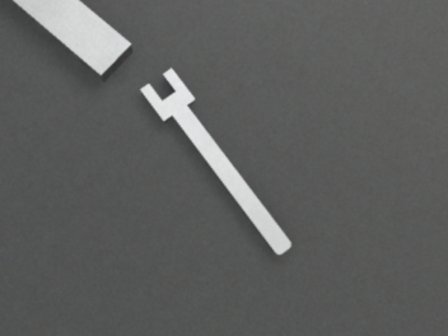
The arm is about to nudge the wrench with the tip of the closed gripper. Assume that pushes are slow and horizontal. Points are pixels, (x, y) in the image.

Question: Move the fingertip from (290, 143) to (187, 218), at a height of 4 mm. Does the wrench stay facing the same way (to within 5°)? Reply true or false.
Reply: false
